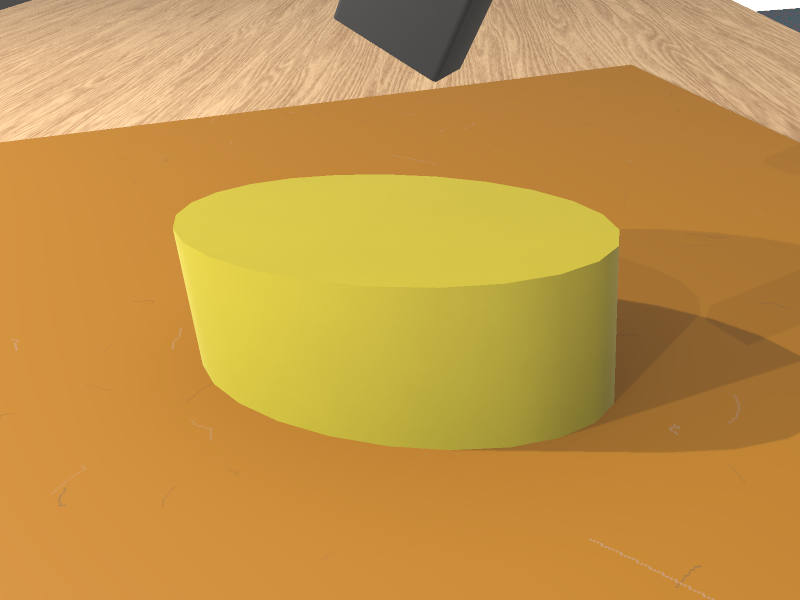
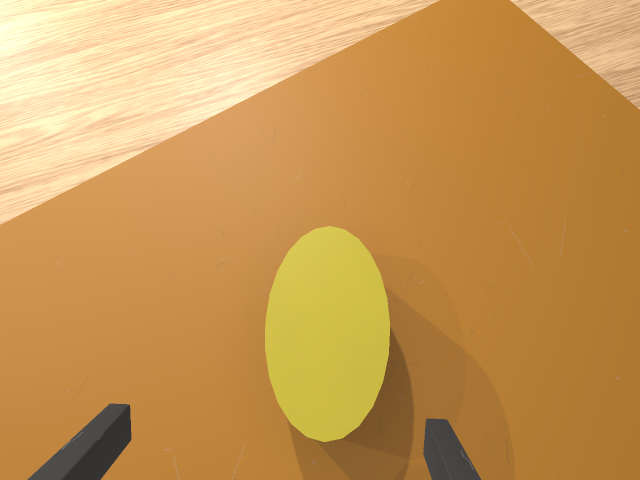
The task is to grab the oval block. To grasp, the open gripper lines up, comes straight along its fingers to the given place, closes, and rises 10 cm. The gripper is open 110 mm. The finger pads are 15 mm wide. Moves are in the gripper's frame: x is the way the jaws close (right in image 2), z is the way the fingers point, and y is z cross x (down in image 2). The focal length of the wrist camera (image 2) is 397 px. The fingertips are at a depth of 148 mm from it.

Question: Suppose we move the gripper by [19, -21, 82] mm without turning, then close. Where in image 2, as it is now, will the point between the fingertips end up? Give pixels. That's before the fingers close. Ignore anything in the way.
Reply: [330, 308]

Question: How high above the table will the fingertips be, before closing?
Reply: 38 mm

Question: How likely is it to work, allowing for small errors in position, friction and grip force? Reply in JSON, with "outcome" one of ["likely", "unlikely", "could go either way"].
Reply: {"outcome": "likely"}
